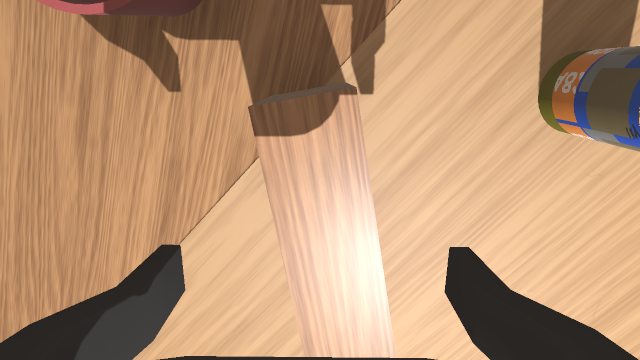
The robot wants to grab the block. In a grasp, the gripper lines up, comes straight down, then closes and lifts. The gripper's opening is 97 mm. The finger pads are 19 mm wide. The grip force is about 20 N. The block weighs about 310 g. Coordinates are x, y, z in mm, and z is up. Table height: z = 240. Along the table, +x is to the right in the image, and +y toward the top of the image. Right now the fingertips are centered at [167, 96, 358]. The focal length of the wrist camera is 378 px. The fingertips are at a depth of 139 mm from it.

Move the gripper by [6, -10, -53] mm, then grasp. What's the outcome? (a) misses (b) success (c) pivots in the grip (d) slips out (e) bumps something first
b

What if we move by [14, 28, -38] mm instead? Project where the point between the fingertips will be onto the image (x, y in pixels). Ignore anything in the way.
[347, 171]

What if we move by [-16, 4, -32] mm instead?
[280, 226]
